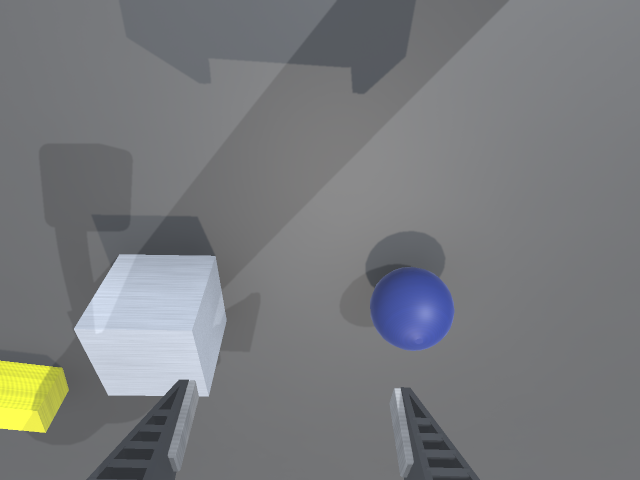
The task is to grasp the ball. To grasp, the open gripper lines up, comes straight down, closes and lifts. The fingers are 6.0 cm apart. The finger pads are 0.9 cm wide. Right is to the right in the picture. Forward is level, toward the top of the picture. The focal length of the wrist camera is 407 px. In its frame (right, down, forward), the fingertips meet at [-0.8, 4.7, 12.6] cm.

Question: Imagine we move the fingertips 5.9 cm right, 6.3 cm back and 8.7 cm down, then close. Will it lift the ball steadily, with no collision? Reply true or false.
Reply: true

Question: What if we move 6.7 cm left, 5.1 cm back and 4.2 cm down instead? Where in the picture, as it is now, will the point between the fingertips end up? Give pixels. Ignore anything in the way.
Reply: [159, 374]

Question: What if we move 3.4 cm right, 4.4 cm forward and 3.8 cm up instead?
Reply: [476, 445]

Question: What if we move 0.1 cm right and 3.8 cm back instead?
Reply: [302, 449]

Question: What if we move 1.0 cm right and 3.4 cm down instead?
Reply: [325, 309]

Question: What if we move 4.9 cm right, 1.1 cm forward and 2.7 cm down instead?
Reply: [439, 304]

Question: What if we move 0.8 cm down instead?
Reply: [296, 368]

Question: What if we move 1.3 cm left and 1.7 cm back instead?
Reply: [258, 420]
